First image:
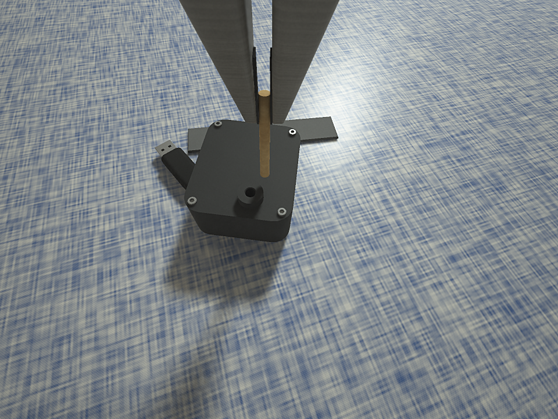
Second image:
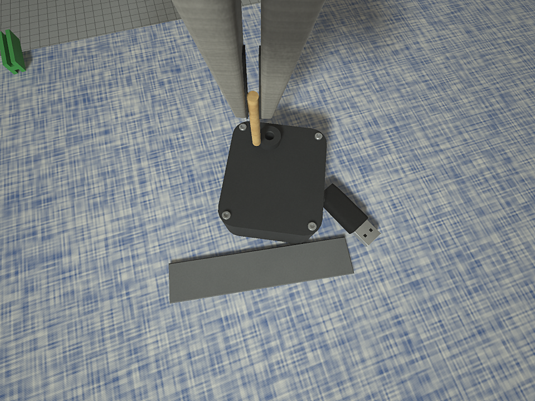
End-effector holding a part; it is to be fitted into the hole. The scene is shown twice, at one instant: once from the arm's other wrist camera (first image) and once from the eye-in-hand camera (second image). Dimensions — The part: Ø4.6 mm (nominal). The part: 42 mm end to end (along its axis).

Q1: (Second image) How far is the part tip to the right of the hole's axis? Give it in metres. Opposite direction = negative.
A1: -0.007
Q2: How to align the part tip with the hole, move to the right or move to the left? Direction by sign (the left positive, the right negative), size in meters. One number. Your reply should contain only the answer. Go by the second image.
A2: -0.007
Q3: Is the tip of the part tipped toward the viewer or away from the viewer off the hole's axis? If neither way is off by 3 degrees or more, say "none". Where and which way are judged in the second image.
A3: Away
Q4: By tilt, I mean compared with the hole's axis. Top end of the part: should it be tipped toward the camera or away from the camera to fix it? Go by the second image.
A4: away
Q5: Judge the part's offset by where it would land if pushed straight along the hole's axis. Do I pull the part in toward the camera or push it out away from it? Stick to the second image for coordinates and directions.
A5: Push it out away from the camera, 8 mm.
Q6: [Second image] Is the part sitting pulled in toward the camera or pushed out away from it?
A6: Pulled in toward the camera, 8 mm.
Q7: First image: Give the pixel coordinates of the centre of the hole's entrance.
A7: (250, 192)
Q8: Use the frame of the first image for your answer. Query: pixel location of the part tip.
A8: (264, 174)
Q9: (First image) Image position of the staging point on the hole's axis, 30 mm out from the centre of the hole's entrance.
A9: (245, 151)
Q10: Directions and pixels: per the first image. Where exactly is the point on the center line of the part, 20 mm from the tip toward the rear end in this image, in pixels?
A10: (264, 141)
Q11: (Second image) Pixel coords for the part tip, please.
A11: (256, 142)
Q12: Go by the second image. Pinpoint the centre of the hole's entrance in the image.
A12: (269, 135)
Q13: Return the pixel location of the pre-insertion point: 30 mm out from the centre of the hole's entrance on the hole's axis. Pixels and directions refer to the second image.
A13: (271, 99)
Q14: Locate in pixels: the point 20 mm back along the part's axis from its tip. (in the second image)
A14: (255, 124)
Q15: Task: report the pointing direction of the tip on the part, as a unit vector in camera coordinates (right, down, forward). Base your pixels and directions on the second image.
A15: [-0.01, 0.18, 0.98]
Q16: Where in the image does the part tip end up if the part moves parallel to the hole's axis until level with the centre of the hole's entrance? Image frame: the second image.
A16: (256, 147)
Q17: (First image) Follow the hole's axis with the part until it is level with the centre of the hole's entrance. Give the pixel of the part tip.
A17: (264, 180)
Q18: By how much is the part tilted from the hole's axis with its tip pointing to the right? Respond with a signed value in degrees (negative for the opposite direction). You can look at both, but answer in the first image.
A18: -1
